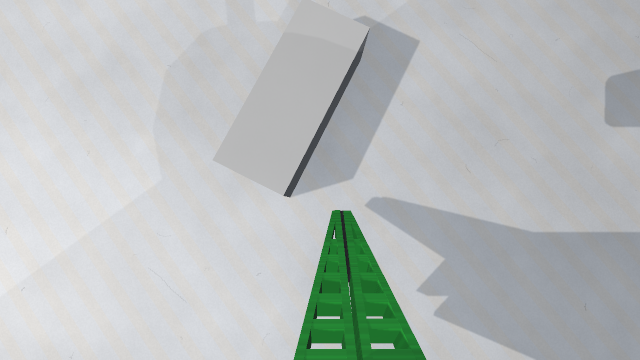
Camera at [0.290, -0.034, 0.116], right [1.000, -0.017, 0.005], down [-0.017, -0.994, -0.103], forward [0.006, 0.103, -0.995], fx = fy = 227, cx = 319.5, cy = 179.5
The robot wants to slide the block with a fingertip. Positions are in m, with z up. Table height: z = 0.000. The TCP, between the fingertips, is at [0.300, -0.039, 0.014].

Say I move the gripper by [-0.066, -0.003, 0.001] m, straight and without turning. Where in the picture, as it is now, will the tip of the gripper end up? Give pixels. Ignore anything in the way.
[192, 224]

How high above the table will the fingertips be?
0.015 m

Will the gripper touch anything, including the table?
No

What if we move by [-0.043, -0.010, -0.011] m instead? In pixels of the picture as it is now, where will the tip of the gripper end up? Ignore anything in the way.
[252, 233]
